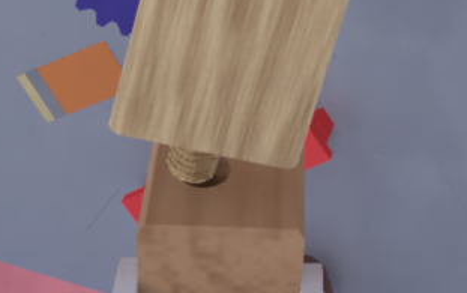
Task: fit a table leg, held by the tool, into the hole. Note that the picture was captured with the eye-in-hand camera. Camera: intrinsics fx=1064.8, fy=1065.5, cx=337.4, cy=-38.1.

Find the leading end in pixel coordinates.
(191, 166)
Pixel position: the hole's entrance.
(204, 169)
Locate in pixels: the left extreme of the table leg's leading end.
(166, 162)
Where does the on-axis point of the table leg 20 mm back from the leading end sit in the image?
(218, 67)
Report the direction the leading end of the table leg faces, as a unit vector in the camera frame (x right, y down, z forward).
[-0.27, 0.83, 0.49]
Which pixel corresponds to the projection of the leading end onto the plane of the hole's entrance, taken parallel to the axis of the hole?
(190, 185)
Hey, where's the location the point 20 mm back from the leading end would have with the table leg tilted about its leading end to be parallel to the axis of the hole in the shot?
(191, 63)
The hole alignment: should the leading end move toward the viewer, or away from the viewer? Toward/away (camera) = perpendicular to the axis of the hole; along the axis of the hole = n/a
away
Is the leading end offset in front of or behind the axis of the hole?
in front
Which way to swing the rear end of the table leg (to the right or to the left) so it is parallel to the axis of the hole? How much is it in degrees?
12° left
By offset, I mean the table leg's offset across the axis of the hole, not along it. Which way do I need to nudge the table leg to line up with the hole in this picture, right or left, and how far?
Right, 2.1 mm
